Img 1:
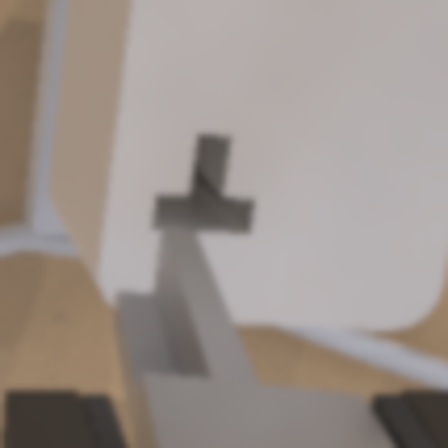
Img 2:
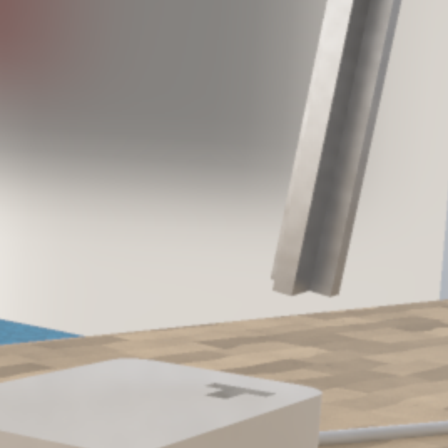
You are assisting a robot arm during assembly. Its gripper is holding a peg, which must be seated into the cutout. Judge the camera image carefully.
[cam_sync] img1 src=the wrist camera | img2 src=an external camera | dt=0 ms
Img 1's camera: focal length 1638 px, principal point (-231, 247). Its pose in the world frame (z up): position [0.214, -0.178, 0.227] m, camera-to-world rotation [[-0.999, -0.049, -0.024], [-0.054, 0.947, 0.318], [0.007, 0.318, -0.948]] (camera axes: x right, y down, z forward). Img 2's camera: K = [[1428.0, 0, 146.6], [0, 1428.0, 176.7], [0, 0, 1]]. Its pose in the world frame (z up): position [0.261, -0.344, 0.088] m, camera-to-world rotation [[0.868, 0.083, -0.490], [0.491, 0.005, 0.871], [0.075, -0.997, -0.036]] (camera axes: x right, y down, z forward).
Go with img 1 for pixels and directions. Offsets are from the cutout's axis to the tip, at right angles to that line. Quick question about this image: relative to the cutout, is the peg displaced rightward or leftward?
It's displaced leftward.

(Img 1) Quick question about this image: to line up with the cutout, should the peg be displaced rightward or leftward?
It should be displaced rightward.

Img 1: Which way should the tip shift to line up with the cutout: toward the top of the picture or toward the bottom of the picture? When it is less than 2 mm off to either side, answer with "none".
up

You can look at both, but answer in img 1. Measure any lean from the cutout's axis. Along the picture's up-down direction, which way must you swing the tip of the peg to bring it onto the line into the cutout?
Upward

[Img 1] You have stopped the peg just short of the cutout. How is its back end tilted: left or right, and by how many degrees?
Left, 8.8°
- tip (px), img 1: (171, 279)
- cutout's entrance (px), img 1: (207, 183)
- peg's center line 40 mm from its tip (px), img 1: (213, 409)
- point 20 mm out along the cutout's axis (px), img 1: (257, 237)
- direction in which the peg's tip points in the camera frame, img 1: [0.15, -0.25, 0.96]
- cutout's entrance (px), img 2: (230, 392)
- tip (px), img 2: (295, 289)
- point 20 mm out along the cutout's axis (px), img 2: (239, 274)
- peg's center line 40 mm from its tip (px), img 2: (344, 56)
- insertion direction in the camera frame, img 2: [-0.08, 1.00, 0.04]
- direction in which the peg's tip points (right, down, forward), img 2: [-0.18, 0.97, 0.16]
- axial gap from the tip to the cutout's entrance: 18.1 mm
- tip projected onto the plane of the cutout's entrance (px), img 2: (287, 395)
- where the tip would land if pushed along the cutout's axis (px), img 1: (134, 227)

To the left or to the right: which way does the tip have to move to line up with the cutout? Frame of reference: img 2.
left

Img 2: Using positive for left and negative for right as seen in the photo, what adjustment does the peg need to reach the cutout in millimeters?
+9.5 mm
